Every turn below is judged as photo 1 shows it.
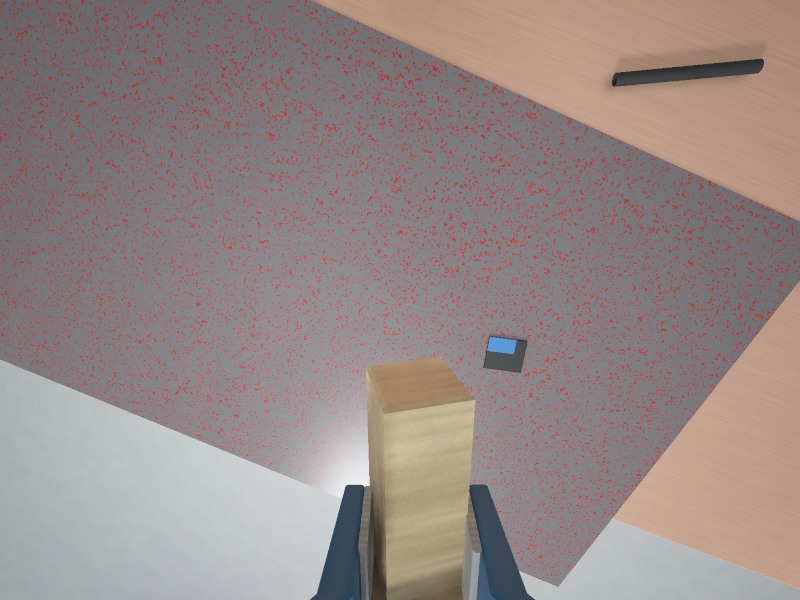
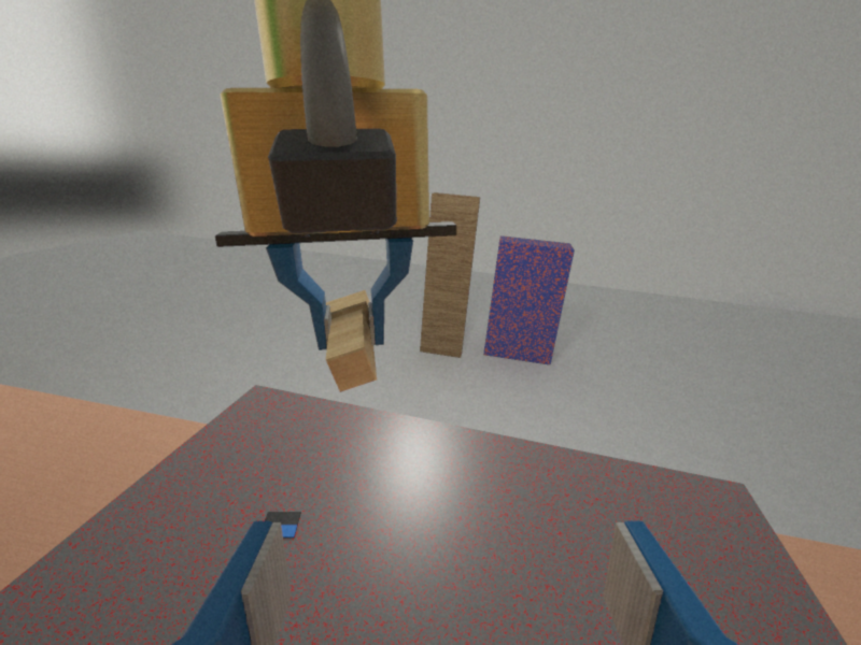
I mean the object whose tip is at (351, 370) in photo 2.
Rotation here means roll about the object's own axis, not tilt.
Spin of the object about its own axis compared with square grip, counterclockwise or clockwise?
Counterclockwise
